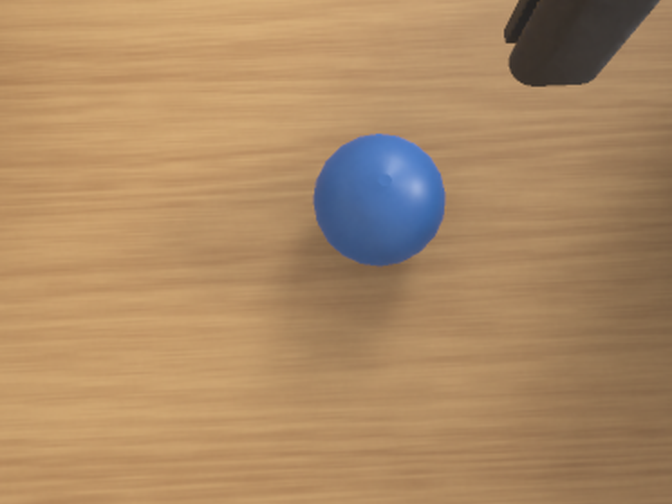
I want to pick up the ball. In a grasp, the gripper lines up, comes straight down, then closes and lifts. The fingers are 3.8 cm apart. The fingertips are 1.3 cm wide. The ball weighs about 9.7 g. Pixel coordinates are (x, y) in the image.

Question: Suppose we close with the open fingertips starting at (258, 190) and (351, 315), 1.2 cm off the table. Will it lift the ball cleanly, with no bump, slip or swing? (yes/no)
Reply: no
